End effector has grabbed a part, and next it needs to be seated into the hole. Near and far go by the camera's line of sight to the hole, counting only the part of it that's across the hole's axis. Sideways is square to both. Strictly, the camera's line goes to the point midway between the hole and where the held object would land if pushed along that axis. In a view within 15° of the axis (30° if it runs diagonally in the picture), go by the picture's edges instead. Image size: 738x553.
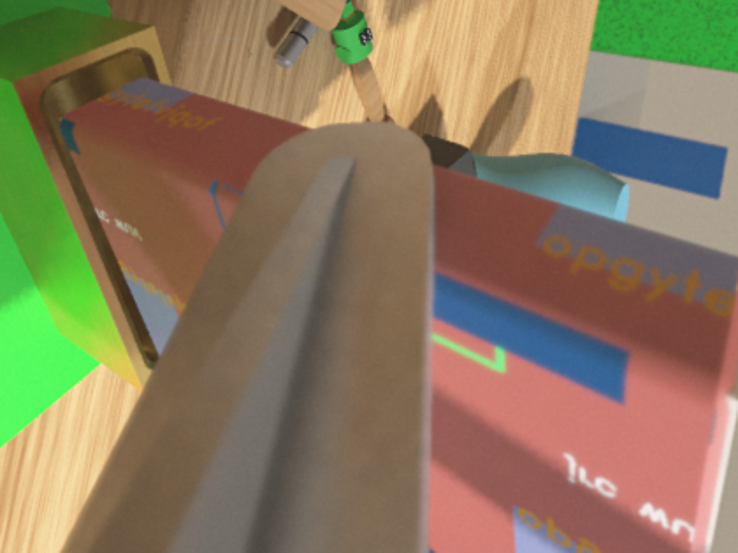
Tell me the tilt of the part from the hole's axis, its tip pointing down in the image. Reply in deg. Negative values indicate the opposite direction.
-1.1
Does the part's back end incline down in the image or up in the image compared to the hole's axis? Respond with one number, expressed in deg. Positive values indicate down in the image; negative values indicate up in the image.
1.1
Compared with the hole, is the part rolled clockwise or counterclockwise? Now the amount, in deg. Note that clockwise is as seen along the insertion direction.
1.3° counterclockwise
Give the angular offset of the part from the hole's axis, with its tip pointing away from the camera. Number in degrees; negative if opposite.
1.1
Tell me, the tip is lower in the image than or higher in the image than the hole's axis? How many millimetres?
2.0 mm lower
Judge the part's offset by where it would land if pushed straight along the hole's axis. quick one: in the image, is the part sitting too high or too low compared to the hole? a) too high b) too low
b
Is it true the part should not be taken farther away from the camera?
Yes
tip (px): (156, 235)
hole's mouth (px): (149, 218)
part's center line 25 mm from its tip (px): (248, 283)
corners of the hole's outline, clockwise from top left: (41, 91), (143, 48), (224, 307), (155, 370)
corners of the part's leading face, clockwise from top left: (58, 116), (140, 76), (226, 320), (170, 373)
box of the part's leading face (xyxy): [58, 76, 226, 373]
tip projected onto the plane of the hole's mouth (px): (152, 233)
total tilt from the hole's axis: 1.5°
